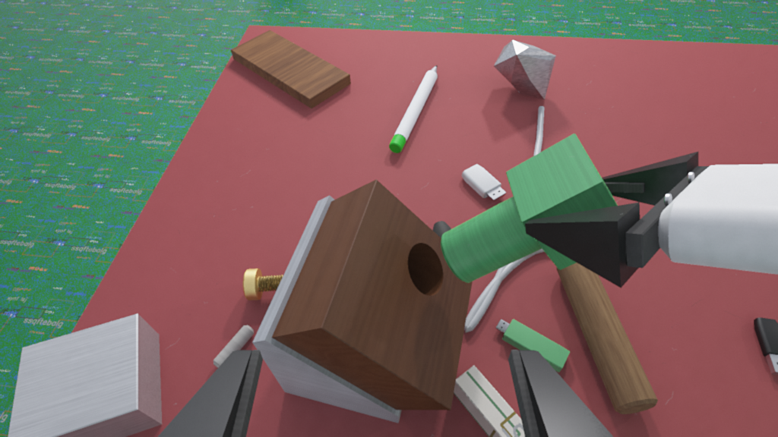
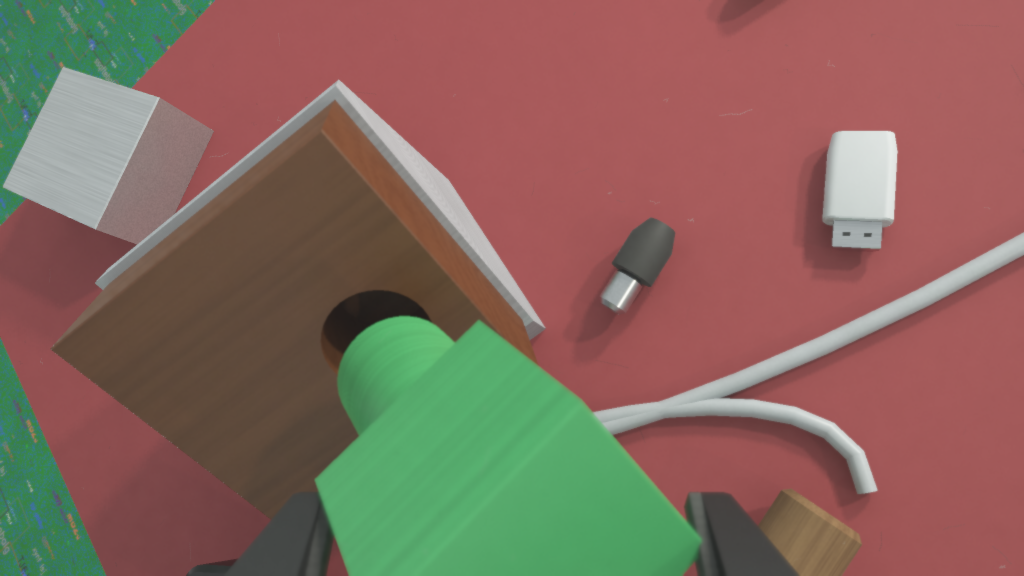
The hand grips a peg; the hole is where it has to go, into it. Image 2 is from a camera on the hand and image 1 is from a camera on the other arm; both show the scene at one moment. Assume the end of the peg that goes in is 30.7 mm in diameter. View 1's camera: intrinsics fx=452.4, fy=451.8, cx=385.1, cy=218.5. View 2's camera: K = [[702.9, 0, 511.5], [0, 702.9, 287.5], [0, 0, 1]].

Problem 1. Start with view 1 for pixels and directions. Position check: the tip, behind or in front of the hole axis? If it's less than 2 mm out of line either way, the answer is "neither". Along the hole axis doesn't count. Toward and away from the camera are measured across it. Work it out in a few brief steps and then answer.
View 1: tip at (454, 258), hole at (426, 268)
View 2: tip at (396, 372), hole at (378, 341)
Let g be the gap along the axis, d the offset away from view 1's camera, and s the offset downward in view 1
s ≈ -1.2 mm
In view 1 it looks 16.6 mm out along the axis: 0.78 g + 0.62 d = 16.6
In view 2 it looks 4.8 mm across the axis (right is positive): 1.0 d - 0.09 s = 4.8
Solving: g = 17.6 mm, d = 4.7 mm
Final answer: behind
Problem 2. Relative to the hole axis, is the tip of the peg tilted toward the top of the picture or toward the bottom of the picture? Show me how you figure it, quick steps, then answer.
Tip at (454, 258)
50 mm back along its center line: (536, 217)
If it were straight, that would be at (535, 236)
The difference has a component of 18.5 px toward the top of the picture
At about 2.01 px/mm, that's 18.5 / 2.01 = 9.2 mm
Its tail end leans asin(9.2 / 50) = 11° that way, so its tip points toward the bottom of the picture
Final answer: down
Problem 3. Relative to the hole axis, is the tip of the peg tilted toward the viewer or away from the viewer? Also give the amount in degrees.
toward, 15°
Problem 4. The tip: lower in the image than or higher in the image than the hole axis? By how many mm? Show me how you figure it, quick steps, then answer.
Tip at (454, 258), hole at (426, 268)
Gap along the axis ≈ 17.5 mm
Pushed straight in, it lands at (430, 265)
Its miss has a component of 2.1 px toward the top of the picture
Scale that way ≈ 1.73 px/mm
Offset = 2.1 / 1.73 = 1.2 mm
Final answer: higher, 1.2 mm
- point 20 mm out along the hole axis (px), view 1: (453, 261)
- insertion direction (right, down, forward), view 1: [-0.70, 0.28, 0.66]
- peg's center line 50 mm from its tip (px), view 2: (469, 466)
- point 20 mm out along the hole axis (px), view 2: (377, 379)
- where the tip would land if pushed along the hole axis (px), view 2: (396, 339)
